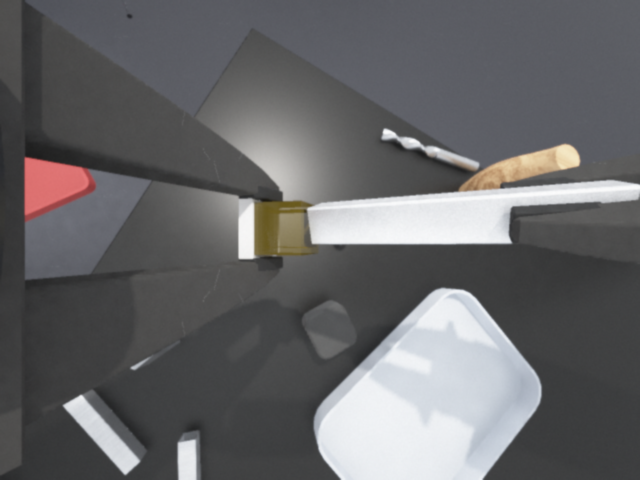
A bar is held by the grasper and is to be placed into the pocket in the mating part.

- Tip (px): [317, 222]
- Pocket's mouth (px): [310, 229]
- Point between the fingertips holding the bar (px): [505, 209]
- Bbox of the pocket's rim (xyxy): [303, 208, 316, 247]
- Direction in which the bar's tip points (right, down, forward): [-0.89, 0.01, 0.45]
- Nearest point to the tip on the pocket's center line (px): [317, 228]
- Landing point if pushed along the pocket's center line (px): [310, 223]

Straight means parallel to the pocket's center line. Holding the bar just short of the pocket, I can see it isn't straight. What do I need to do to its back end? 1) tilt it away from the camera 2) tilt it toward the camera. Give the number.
1

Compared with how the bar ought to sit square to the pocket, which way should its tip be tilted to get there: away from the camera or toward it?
Toward it

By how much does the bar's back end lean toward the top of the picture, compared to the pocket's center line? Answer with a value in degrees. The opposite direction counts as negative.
1

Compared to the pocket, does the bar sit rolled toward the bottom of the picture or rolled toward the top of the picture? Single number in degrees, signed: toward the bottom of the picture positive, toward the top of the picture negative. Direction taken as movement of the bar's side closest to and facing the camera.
16

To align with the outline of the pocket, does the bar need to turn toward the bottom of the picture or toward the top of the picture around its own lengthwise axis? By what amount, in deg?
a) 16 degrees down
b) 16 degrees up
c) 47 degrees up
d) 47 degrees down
b

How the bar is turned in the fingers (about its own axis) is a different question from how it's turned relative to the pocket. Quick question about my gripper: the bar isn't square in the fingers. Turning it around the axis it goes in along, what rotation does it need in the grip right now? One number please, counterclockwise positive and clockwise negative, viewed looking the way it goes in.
12°

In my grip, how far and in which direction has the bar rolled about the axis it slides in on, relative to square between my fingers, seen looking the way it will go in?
12° clockwise
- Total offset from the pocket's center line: 2.6 mm
